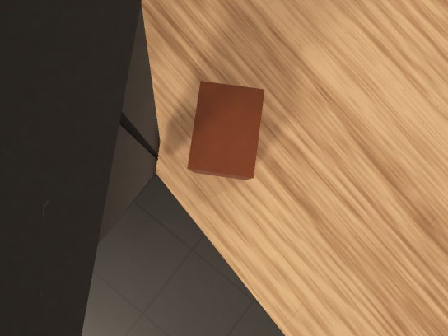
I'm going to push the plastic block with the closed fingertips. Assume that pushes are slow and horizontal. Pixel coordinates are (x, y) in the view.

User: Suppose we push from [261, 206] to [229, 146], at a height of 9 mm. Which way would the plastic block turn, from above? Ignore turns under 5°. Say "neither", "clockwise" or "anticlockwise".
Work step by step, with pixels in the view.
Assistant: In the view, it goes mostly up.
The center of mass is at [225, 135]. Projected to the push's height, it's at [224, 139].
The push's line passes through the center of mass.
Pushing up, through the center of mass, slides it with almost no turn.
Answer: neither
